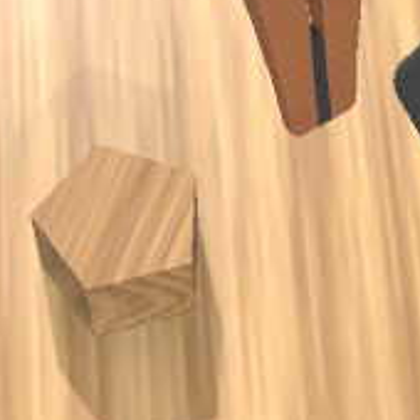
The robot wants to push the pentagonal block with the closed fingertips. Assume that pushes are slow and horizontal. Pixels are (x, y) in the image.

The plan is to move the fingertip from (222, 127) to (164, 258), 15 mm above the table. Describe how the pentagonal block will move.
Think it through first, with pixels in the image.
In the image, it goes mostly down.
The center of mass is at (123, 242). Projected to the push's height, it's at (122, 231).
The push's line passes right of the center of mass.
Pushing down, right of the center of mass, turns it clockwise.
Answer: It slides, and turns clockwise by about 45° (seen from above).
